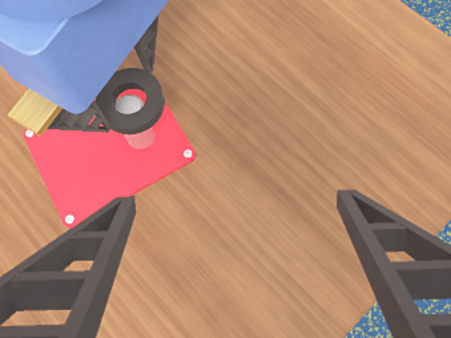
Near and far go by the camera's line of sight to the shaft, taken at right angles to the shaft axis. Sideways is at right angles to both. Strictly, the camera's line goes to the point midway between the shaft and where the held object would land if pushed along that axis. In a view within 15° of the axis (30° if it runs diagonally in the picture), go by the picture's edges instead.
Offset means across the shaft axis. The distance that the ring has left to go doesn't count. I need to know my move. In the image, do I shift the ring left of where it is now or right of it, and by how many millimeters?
Left of it, 3.7 mm
